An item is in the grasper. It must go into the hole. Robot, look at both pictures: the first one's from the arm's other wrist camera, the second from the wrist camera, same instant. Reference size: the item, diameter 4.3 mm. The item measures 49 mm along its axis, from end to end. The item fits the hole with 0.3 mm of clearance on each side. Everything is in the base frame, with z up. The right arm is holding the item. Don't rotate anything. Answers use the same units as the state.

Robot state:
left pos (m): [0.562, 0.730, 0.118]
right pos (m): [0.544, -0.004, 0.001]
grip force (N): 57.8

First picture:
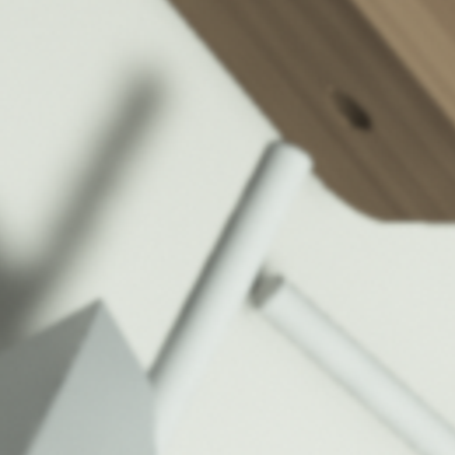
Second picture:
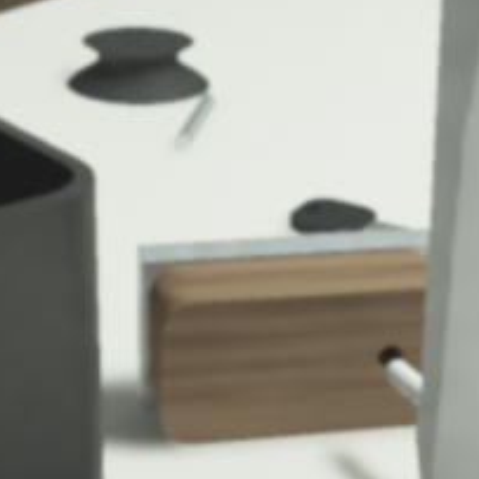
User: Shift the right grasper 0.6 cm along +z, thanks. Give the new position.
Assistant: [0.544, -0.004, 0.007]
